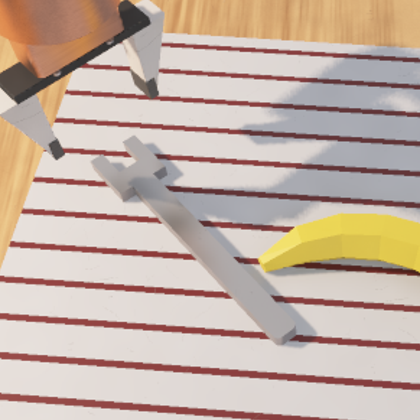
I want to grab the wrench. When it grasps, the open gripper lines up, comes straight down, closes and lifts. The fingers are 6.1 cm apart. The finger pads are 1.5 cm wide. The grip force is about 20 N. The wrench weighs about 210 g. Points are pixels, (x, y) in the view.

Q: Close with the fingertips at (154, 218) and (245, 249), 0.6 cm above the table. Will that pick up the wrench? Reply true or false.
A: false
